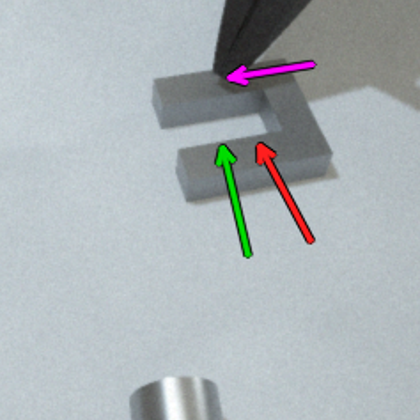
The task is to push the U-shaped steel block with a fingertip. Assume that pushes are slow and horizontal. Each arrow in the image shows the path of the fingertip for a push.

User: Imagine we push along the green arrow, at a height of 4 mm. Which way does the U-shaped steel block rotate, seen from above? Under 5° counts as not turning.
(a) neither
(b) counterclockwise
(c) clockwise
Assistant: c
